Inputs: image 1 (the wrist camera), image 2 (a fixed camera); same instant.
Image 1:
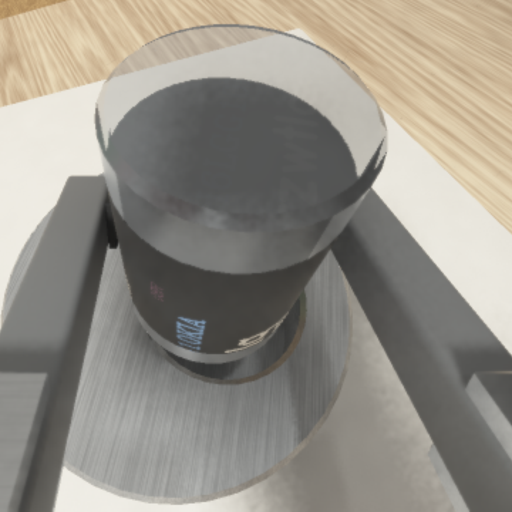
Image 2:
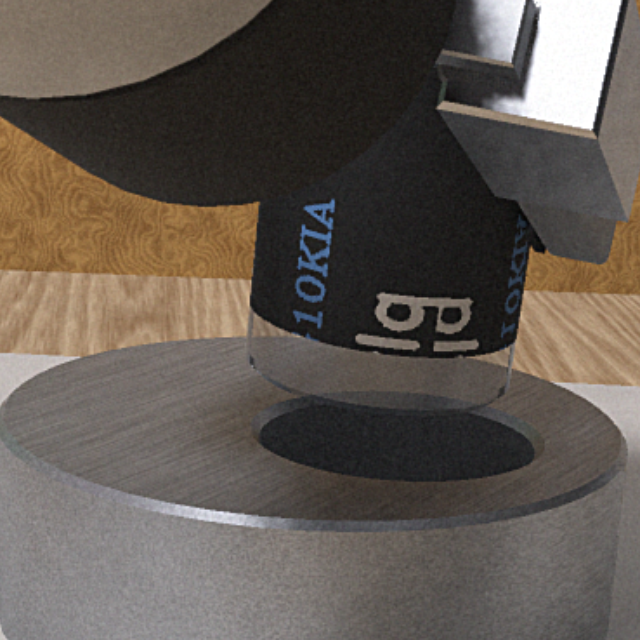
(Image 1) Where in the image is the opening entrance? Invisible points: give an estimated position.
[221, 293]
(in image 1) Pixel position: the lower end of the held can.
[207, 280]
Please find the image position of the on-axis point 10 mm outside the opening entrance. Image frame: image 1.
[222, 282]
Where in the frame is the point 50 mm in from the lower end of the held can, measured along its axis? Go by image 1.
[220, 203]
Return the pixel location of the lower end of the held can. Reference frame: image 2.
[377, 374]
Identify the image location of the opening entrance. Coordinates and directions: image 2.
[399, 432]
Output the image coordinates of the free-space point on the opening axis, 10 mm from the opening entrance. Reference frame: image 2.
[402, 388]
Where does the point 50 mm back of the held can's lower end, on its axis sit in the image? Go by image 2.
[406, 141]
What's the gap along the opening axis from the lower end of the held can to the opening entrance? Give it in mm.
12.2 mm
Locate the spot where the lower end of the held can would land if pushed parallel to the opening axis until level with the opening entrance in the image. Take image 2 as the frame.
[374, 429]
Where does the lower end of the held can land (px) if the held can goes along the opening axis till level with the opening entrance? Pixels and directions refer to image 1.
[207, 293]
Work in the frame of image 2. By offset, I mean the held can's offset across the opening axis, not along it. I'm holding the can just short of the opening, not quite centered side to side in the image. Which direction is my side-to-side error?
Leftward.
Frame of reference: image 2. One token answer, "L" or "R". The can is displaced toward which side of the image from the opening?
L
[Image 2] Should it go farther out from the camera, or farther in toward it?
Farther in toward the camera, 1.5 mm.
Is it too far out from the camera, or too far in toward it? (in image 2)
Too far out from the camera, 1.5 mm.
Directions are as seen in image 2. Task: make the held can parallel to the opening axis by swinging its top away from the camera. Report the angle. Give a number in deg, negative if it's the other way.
1.6
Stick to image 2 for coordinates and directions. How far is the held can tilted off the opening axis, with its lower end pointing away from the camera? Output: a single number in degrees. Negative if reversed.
1.6
